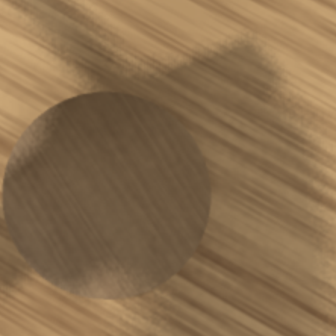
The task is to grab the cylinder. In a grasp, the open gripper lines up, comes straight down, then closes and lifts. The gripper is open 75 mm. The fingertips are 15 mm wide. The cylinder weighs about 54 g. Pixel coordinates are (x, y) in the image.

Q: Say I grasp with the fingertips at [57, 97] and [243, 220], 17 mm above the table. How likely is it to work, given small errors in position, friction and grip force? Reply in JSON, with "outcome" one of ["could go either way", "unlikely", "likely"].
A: {"outcome": "could go either way"}
